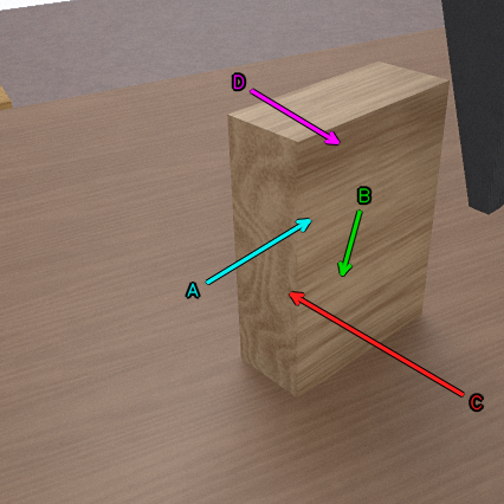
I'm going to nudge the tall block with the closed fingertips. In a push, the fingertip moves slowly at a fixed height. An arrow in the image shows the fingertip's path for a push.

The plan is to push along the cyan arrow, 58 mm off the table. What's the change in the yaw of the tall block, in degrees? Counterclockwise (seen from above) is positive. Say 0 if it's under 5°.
0
